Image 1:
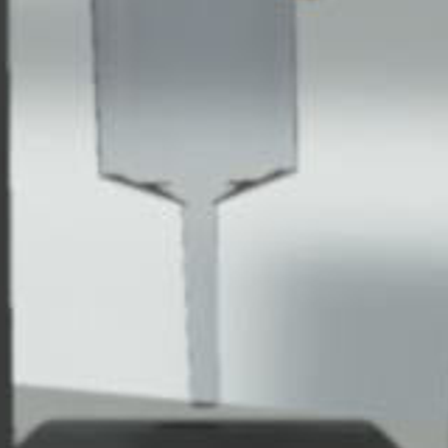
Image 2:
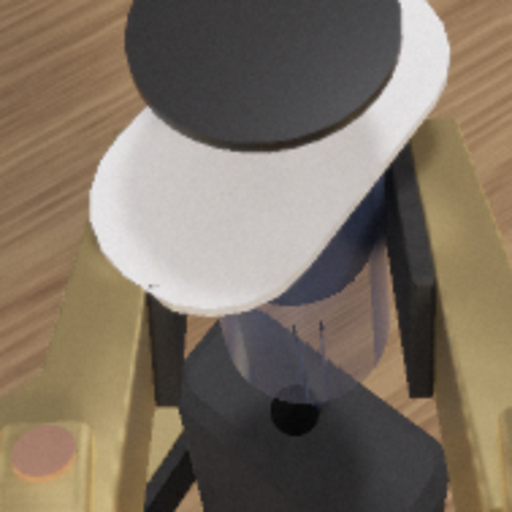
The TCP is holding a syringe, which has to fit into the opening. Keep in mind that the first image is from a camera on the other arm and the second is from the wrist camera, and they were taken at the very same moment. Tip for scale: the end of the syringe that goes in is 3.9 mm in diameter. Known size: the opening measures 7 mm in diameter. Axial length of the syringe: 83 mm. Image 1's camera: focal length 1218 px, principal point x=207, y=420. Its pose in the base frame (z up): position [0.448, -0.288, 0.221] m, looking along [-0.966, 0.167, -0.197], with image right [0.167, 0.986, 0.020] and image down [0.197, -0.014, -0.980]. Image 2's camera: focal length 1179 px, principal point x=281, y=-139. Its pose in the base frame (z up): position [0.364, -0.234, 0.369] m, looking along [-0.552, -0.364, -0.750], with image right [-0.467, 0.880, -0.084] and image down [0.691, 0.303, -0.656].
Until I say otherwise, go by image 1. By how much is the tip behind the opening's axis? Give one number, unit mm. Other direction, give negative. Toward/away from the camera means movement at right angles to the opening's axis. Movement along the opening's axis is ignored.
3
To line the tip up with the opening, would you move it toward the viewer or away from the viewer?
toward
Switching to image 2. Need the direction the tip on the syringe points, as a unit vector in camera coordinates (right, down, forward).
[0.08, 0.72, 0.69]
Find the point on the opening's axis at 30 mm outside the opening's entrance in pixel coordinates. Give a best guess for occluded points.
x=287, y=310
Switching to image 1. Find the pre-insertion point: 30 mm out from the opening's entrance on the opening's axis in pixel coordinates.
x=187, y=131
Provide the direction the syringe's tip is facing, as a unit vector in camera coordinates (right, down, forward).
[0.03, 0.99, 0.13]
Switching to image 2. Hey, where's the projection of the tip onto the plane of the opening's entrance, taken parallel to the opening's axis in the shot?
x=317, y=401
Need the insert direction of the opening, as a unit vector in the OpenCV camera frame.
[0.04, 0.72, 0.69]
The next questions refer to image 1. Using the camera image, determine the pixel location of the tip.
x=204, y=405
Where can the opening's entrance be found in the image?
x=187, y=424
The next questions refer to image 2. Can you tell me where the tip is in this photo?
x=317, y=395
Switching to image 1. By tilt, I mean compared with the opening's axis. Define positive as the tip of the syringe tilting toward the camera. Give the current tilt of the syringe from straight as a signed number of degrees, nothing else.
-2
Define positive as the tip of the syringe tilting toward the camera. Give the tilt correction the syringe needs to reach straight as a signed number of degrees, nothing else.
2
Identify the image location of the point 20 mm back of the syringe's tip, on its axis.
x=199, y=214
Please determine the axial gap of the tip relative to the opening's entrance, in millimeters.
2
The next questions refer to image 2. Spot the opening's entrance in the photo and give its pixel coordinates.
x=295, y=410
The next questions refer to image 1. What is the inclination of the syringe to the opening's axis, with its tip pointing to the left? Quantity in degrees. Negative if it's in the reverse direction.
-2
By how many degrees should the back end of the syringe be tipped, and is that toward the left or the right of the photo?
2°, toward the right.
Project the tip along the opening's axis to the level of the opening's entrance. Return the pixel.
x=204, y=422
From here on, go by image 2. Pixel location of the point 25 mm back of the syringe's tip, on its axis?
x=305, y=314
